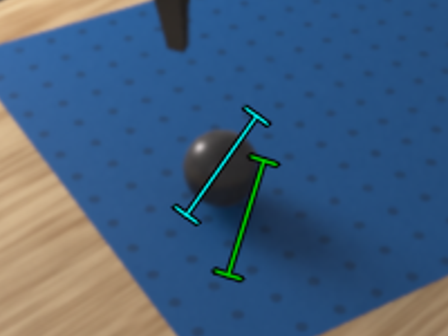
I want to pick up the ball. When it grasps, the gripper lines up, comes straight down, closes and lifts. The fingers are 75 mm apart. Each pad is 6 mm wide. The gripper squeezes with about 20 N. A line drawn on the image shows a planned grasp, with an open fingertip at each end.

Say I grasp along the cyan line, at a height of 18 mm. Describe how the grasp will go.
It's held firmly, and lifts cleanly.
